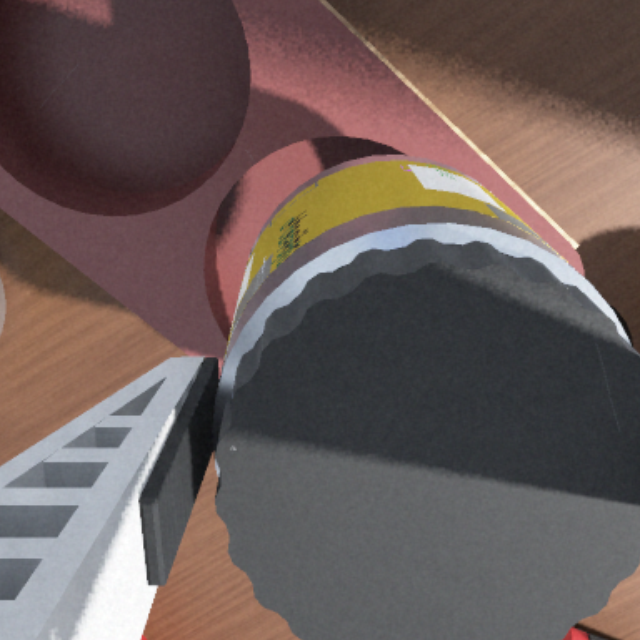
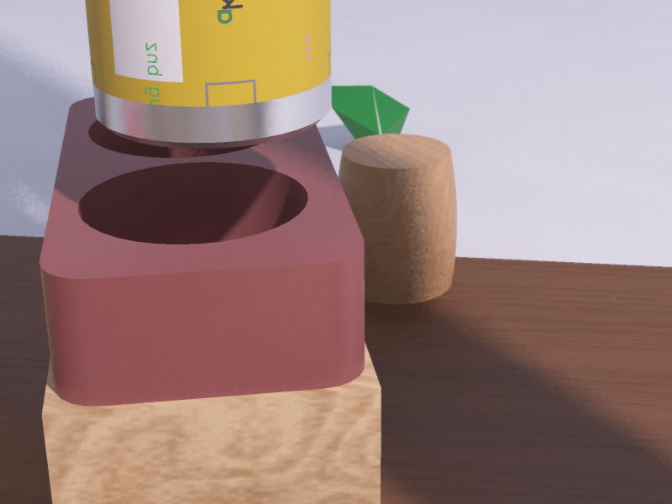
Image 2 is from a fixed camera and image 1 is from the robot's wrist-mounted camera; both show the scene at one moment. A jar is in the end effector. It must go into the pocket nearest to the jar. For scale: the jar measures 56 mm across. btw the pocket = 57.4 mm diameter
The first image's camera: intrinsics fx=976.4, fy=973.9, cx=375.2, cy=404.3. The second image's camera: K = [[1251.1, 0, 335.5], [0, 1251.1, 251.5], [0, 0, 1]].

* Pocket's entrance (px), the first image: (339, 273)
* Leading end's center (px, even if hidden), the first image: (389, 302)
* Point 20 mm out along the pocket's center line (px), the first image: (342, 298)
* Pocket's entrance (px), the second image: (193, 199)
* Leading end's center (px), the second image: (214, 113)
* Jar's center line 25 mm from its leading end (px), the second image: (209, 9)
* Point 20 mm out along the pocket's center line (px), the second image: (189, 123)
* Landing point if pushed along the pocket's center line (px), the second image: (219, 207)
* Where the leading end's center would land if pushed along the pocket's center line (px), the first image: (380, 272)
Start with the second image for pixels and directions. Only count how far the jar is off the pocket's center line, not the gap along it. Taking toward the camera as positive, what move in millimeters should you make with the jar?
-6.2 mm
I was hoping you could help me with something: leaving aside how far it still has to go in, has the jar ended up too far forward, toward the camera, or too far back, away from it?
forward
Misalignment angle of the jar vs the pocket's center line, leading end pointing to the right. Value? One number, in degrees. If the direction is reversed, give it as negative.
0
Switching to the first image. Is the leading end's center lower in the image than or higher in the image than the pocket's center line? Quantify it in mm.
Higher, 0.2 mm
